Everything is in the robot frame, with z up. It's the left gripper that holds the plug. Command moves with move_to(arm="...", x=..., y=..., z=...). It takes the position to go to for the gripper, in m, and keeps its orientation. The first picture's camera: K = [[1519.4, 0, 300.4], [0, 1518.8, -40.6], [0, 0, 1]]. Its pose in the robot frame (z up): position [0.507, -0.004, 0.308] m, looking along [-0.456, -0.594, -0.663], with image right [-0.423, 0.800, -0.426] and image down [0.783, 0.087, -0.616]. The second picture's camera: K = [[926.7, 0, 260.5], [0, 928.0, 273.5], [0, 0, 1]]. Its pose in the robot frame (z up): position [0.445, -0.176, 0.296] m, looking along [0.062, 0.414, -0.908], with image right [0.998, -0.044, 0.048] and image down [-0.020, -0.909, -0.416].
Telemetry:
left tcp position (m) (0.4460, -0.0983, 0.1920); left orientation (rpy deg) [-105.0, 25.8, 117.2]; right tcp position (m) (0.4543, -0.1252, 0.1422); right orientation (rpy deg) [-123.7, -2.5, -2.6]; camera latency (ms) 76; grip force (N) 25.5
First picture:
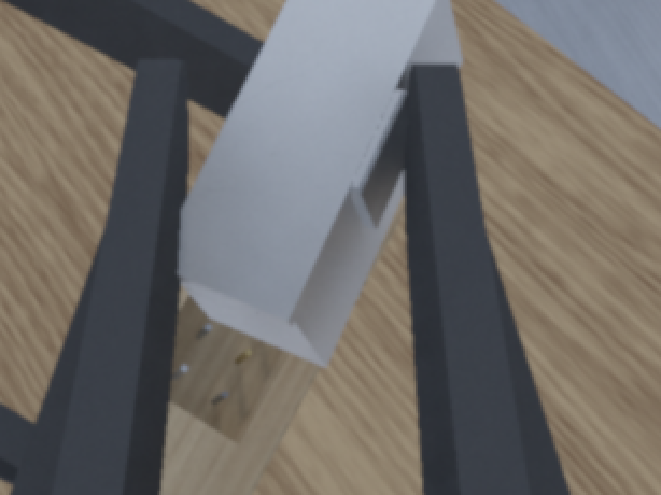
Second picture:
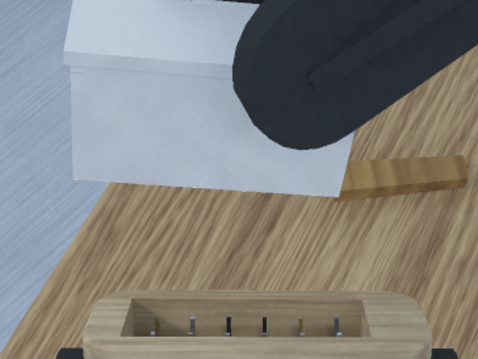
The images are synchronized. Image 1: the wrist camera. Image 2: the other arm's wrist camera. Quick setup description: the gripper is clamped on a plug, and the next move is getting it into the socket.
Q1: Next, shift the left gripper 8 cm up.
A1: move_to(arm="left", x=0.4460, y=-0.0983, z=0.2720)
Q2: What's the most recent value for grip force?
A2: 25.5 N
